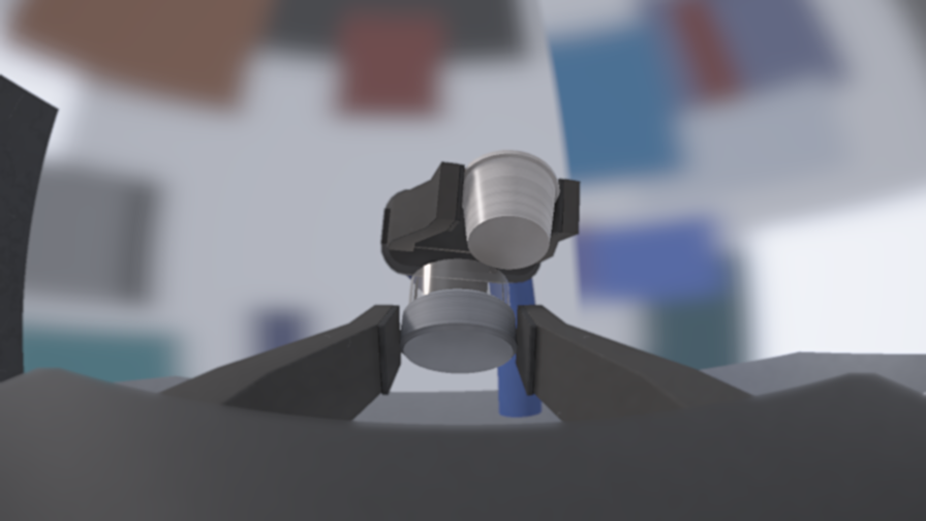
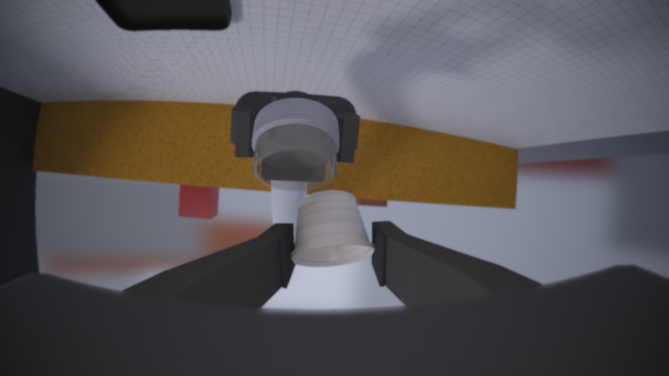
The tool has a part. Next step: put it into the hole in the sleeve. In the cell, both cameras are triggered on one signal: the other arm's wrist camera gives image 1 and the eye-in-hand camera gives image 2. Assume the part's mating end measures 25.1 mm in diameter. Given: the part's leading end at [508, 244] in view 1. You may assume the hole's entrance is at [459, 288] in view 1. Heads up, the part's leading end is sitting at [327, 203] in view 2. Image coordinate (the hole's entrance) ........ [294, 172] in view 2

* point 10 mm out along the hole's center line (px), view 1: [459, 264]
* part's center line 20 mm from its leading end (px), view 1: [508, 199]
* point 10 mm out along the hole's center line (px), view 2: [294, 195]
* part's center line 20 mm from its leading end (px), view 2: [332, 246]
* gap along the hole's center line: 4.4 mm
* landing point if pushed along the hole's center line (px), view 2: [326, 194]
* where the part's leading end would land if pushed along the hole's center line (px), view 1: [509, 255]
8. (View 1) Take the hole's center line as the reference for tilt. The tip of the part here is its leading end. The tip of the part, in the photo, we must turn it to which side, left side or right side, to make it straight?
right
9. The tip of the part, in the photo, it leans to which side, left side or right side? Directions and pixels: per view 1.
left
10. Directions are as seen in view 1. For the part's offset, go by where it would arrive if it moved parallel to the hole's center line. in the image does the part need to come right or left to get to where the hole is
left
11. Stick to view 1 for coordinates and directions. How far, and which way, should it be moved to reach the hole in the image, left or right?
16.1 mm left
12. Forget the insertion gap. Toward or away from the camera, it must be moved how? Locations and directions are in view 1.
Away from the camera
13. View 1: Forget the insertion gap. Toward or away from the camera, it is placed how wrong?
Too much toward the camera
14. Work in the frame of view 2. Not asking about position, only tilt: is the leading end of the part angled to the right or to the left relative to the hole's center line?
left
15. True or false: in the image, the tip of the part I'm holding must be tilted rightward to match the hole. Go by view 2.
True
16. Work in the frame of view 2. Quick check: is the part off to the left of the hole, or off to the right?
It's off to the right.
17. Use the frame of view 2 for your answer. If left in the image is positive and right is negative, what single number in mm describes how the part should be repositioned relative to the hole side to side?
+13.4 mm
